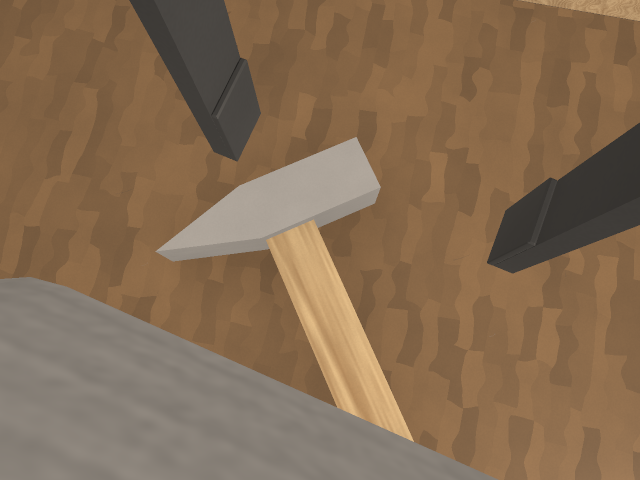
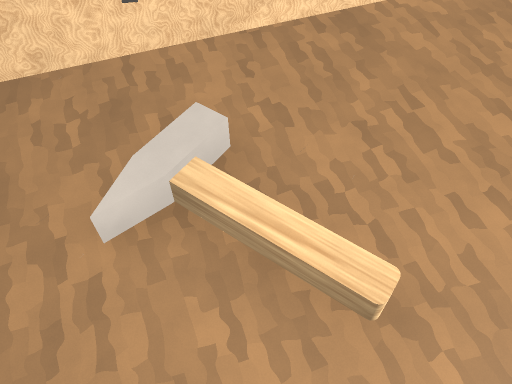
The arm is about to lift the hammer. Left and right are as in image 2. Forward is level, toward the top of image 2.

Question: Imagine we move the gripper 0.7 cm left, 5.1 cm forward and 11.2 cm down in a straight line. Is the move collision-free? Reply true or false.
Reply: true
